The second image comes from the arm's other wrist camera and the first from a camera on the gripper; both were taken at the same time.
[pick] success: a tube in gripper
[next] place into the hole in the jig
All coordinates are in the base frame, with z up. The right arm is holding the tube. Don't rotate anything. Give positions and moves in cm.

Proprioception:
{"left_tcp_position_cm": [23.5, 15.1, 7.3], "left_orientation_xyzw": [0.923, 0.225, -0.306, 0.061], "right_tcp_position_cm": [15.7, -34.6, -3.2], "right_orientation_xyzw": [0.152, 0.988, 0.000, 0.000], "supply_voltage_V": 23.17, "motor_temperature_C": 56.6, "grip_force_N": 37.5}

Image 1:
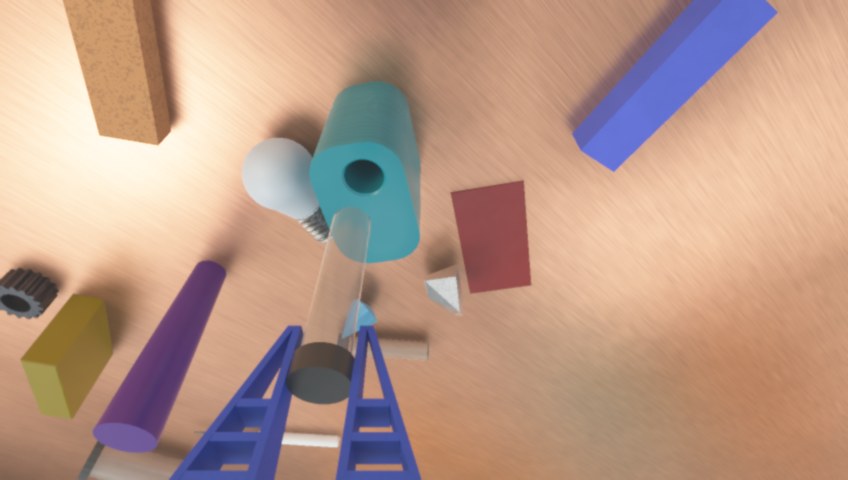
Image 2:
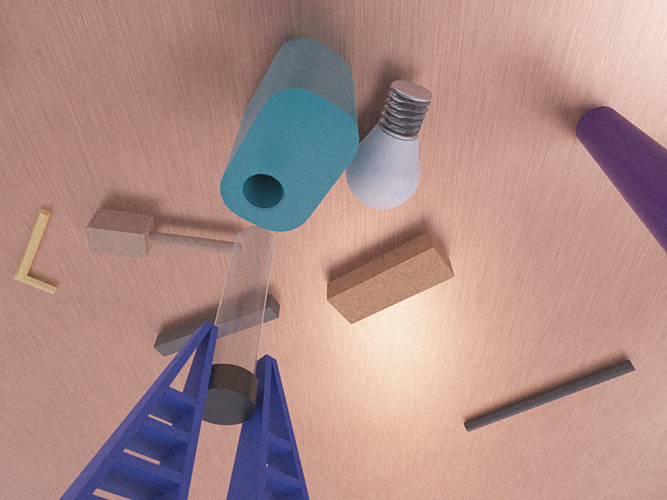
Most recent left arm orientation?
[0.923, 0.225, -0.306, 0.061]

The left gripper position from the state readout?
[23.5, 15.1, 7.3]
